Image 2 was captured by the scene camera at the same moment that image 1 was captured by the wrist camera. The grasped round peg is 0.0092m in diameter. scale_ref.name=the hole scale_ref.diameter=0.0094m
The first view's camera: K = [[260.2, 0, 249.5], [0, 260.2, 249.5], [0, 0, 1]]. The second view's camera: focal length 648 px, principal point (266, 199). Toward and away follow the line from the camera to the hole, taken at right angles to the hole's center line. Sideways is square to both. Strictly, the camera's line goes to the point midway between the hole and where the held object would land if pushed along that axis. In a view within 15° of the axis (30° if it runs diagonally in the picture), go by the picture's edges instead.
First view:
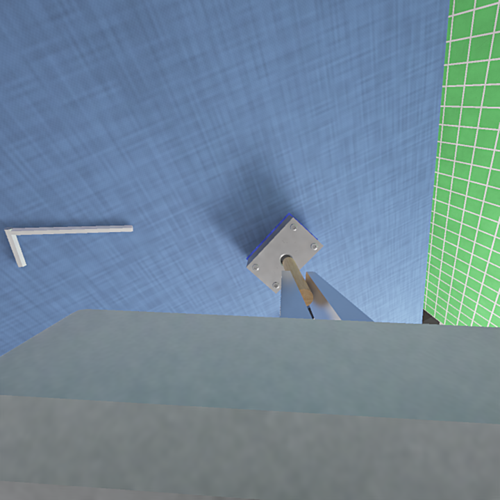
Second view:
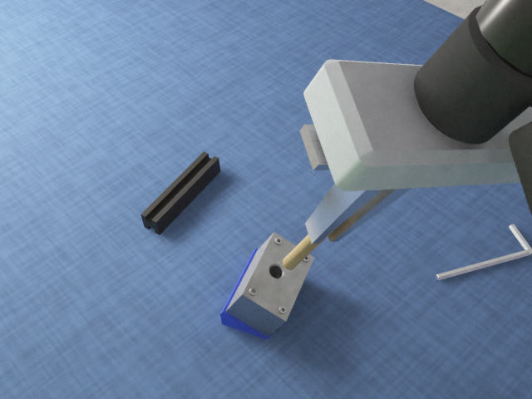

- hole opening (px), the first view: (286, 260)
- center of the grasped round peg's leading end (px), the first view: (288, 263)
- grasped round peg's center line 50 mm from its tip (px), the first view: (298, 284)
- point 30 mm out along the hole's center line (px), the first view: (290, 270)
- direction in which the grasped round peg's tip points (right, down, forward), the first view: [0.04, -0.19, 0.98]
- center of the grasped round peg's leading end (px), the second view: (288, 263)
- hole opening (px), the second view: (276, 271)
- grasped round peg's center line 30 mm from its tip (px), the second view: (309, 244)
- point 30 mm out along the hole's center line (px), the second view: (295, 252)
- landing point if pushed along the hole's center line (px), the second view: (277, 274)
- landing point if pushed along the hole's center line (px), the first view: (286, 257)
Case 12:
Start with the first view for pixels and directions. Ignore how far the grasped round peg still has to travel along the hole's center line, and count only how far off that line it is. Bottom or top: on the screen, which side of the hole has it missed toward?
top
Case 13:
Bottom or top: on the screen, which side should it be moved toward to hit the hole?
bottom
